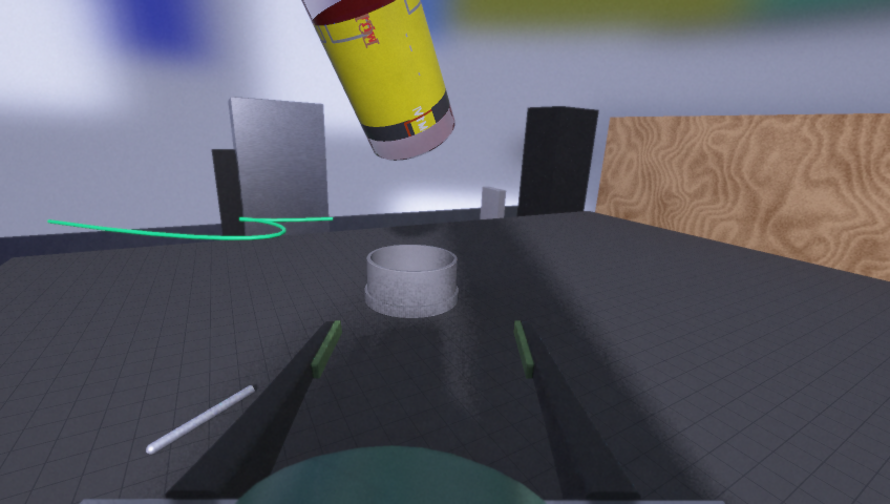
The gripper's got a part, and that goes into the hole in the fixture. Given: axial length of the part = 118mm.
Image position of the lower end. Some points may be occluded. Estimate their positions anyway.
x=414, y=136
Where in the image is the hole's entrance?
x=412, y=256
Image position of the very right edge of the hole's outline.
x=453, y=257
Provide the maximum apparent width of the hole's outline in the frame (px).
83
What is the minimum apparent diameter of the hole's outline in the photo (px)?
25
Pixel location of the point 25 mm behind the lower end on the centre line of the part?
x=401, y=103
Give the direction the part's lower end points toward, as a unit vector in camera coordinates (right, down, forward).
[0.27, 0.67, 0.70]
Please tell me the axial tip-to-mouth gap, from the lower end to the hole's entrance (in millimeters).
90
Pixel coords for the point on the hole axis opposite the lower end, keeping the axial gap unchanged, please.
x=414, y=136
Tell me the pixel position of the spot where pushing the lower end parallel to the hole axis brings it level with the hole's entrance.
x=411, y=257
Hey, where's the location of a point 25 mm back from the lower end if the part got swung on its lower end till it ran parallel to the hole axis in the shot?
x=414, y=98
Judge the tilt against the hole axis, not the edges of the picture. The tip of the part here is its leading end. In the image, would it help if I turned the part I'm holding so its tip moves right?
No
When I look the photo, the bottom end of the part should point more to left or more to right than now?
left
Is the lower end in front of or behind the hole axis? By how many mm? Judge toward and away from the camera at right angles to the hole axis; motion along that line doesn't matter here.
Can't tell exactly from this view: somewhere between 9 mm in front and 3 mm behind. A closer look or another angle would help.
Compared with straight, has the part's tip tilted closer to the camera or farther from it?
Farther from the camera.
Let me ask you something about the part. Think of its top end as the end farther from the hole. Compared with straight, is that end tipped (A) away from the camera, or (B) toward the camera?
B
